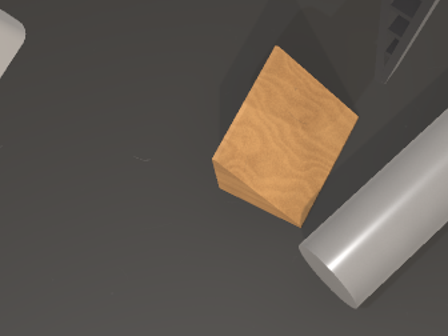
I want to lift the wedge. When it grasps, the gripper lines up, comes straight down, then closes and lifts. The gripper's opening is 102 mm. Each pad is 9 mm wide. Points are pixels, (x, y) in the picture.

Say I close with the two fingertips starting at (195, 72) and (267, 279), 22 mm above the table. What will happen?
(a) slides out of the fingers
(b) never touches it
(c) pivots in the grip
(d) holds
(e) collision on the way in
a
